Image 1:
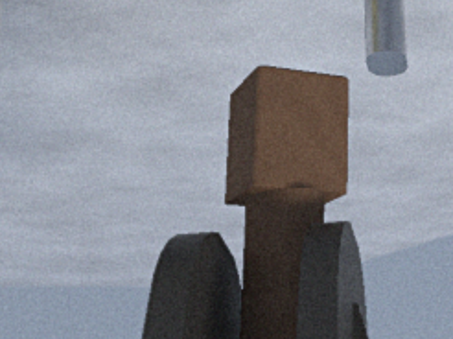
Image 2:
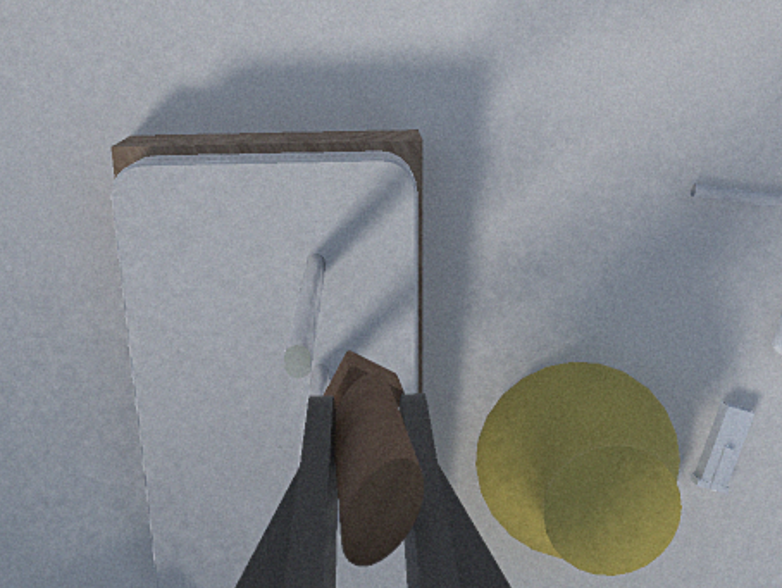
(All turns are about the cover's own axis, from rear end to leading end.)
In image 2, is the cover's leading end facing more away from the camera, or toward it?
Away
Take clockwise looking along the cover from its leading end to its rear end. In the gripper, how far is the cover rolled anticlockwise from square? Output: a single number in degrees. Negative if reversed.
29
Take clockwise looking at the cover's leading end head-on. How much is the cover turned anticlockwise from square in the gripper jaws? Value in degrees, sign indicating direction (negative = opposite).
29
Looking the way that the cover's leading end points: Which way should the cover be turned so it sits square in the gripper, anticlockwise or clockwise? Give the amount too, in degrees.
29° anticlockwise
